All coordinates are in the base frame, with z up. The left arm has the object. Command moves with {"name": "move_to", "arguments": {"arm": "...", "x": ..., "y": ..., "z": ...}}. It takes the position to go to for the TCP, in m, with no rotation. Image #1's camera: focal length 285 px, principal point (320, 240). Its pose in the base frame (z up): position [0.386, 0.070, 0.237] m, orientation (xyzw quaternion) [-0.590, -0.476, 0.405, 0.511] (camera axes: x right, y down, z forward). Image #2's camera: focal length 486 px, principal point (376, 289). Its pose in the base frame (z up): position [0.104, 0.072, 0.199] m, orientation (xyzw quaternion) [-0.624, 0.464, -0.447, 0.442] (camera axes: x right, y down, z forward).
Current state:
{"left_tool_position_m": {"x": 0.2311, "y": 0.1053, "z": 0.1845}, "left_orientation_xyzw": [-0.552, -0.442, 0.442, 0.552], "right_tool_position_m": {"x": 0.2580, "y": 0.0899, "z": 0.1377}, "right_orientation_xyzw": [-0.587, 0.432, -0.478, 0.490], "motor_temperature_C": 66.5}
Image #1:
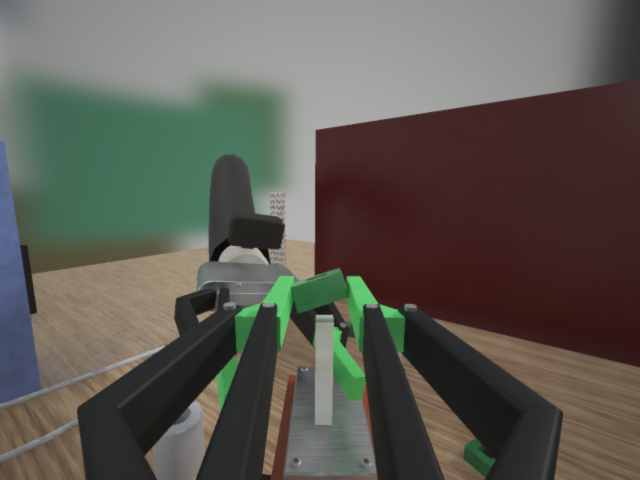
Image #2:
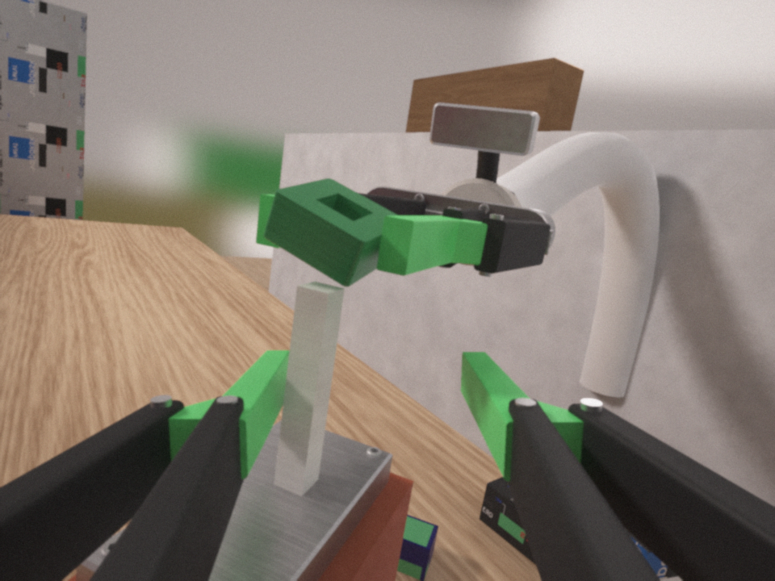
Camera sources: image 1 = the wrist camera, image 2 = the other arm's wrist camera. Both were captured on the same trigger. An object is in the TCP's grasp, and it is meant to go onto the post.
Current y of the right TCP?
0.0899 m
